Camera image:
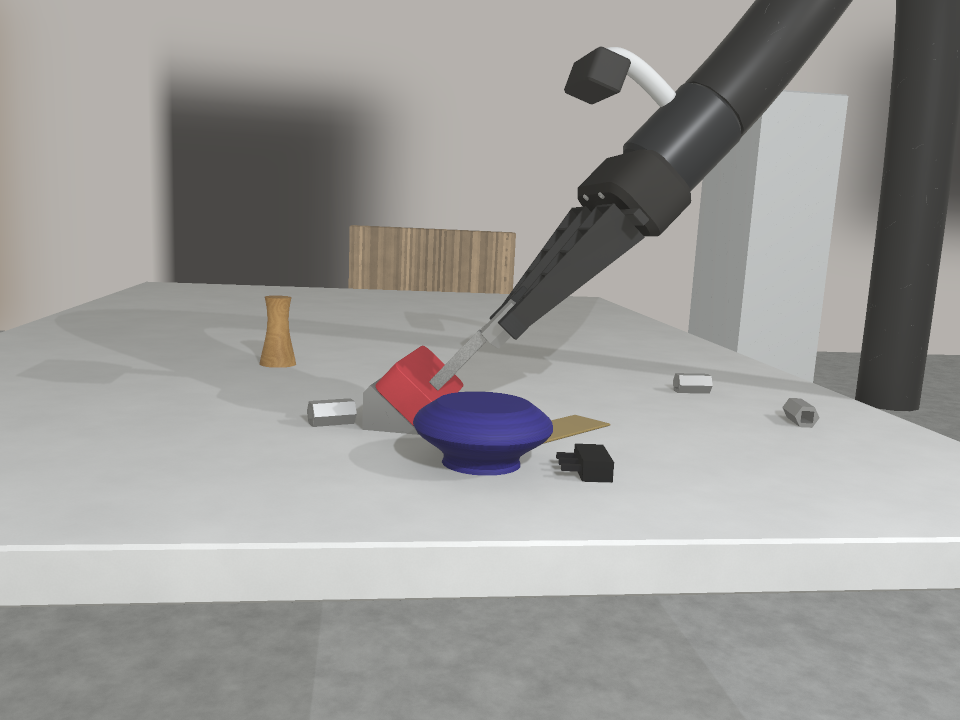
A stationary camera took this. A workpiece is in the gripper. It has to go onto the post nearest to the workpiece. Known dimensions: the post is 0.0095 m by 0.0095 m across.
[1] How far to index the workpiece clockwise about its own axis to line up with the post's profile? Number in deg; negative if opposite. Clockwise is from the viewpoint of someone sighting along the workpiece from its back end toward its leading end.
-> 13.8
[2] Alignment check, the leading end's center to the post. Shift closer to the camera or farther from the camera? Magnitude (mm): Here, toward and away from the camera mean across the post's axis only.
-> Hard to tell from this view: probably between 10.0 mm closer and 5.0 mm farther. A closer look or another angle would help.
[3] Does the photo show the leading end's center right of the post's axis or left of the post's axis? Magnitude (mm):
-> 5.8 mm right
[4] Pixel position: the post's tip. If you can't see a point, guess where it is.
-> (483, 334)
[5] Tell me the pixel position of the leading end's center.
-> (489, 339)
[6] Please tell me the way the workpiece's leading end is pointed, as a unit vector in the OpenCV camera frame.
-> [-0.68, 0.70, 0.24]
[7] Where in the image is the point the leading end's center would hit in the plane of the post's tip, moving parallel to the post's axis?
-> (489, 340)
